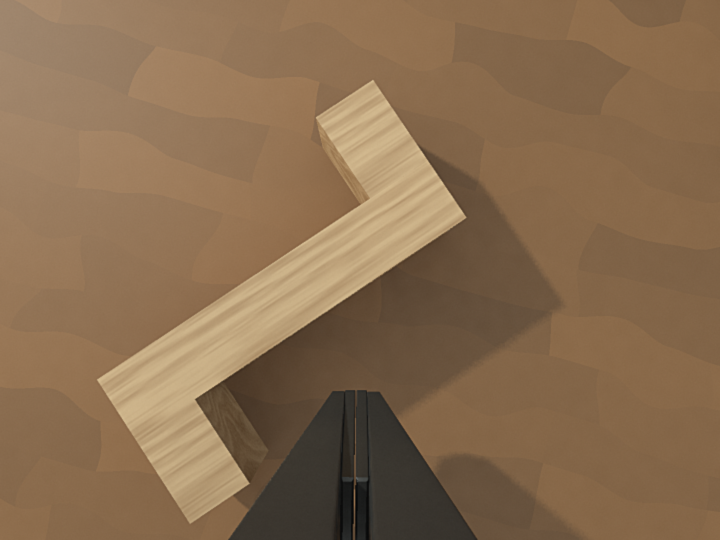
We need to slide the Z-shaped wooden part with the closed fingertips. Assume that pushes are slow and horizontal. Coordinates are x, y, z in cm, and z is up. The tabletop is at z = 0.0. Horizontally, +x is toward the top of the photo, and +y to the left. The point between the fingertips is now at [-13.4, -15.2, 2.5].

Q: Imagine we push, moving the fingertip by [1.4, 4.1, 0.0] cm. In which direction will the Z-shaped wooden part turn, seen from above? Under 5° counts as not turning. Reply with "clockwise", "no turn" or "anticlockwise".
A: clockwise

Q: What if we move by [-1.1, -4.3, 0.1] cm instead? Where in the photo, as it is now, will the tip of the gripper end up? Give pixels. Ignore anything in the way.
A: [537, 464]

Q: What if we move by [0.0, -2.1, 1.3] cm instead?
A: [453, 428]

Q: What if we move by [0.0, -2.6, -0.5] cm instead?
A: [462, 412]

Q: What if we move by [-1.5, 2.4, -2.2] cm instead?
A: [267, 454]
